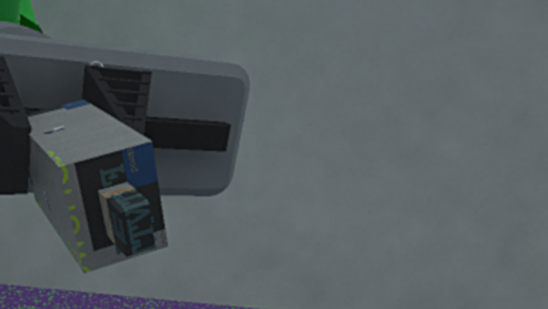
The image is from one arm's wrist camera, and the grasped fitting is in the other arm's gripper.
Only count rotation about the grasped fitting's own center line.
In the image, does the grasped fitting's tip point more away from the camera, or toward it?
toward
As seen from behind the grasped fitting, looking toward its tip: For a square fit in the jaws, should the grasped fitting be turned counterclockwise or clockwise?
counterclockwise
